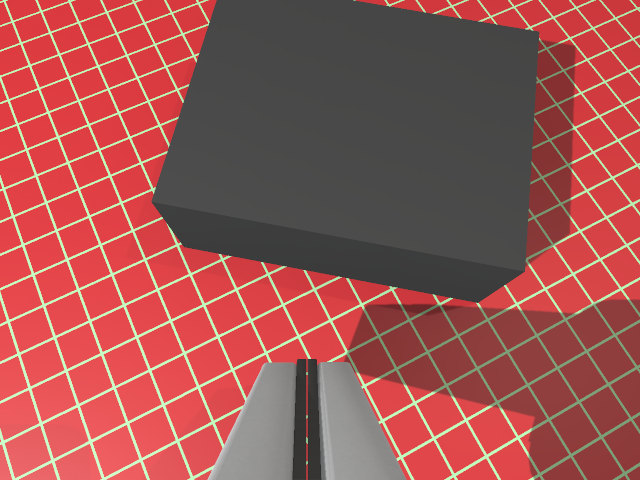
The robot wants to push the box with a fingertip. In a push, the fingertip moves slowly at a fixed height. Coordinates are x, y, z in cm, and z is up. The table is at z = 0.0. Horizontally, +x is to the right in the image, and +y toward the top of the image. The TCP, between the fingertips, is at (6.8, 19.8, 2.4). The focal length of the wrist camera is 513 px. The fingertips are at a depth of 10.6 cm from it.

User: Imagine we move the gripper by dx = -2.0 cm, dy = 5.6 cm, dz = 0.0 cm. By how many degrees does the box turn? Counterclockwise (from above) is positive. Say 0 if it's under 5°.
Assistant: -28

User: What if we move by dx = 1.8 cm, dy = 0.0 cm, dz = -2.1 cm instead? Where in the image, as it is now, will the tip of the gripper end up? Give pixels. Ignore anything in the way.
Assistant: (379, 392)

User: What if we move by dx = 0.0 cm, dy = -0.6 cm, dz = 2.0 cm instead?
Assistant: (306, 420)

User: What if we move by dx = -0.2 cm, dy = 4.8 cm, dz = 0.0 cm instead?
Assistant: (301, 179)
